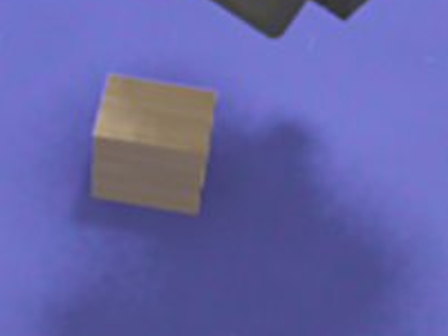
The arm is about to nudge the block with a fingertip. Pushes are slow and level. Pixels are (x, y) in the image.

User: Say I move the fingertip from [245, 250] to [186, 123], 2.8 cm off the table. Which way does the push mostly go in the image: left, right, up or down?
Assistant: up

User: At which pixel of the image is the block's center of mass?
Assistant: [152, 144]

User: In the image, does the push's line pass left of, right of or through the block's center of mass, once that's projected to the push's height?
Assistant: Right of it

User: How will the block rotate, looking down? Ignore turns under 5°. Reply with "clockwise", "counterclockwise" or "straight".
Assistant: counterclockwise
